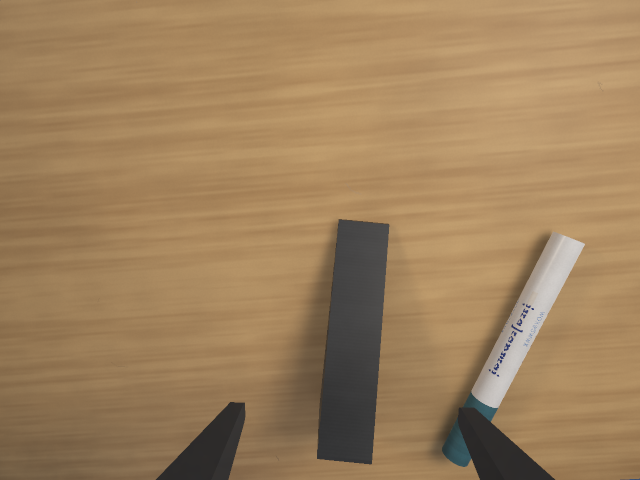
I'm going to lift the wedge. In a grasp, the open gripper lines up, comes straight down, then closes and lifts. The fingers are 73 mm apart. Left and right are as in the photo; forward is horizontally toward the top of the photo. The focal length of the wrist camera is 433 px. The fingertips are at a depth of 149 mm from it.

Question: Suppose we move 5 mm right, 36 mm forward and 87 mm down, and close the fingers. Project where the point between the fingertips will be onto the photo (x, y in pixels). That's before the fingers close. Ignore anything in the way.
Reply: [354, 253]

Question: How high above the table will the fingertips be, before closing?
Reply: 12 mm

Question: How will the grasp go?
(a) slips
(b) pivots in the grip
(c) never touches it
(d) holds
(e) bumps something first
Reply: c
